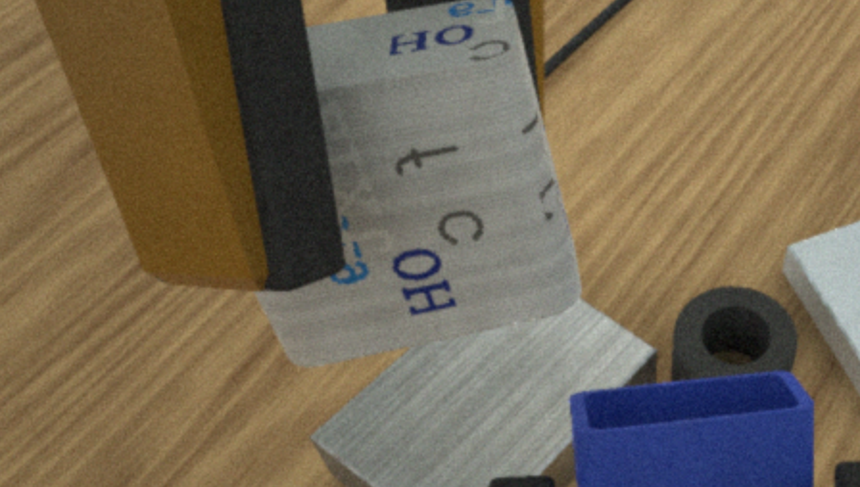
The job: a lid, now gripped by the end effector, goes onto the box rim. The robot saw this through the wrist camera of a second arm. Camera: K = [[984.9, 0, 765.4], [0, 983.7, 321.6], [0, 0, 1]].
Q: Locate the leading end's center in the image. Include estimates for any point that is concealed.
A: (439, 297)
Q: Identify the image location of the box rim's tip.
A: (690, 400)
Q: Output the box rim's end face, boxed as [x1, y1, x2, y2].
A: [568, 369, 818, 435]
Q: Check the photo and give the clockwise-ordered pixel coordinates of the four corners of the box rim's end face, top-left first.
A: (568, 392), (789, 369), (818, 407), (575, 435)
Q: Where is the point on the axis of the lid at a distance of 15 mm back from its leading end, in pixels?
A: (389, 166)
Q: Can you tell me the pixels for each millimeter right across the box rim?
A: 9.5
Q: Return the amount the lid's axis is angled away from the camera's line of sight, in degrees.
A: 56°
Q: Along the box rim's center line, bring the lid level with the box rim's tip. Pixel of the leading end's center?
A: (453, 409)
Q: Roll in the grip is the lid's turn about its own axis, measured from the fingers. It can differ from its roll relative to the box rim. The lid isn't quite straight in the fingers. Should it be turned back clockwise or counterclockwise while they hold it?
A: It should be turned back clockwise, 31 degrees.
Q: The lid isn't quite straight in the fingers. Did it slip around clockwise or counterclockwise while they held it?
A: It slipped around counterclockwise, 31 degrees.
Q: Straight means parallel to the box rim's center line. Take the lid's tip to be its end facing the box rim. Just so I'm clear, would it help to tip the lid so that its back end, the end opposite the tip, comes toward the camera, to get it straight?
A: No
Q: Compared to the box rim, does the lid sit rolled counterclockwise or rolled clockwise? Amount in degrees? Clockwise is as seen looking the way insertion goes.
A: clockwise, 1°
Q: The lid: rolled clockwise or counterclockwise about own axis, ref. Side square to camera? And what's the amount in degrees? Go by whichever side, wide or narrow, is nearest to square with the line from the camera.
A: clockwise, 12°
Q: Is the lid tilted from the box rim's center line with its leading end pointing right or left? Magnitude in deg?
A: right, 8°
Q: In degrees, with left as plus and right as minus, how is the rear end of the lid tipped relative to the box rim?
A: +8°
